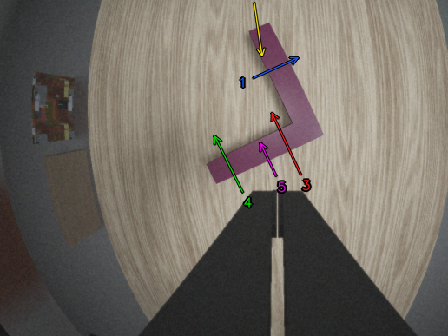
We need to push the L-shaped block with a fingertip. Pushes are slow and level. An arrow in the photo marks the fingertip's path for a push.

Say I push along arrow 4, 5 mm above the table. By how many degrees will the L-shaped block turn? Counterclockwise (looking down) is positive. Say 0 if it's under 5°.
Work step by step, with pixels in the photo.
The push goes from (242, 192) to (214, 136).
In the photo, it goes mostly up.
The center of mass is at (271, 113).
The push's line passes left of the center of mass.
Pushing up, left of the center of mass, turns it clockwise.
Answer: -28
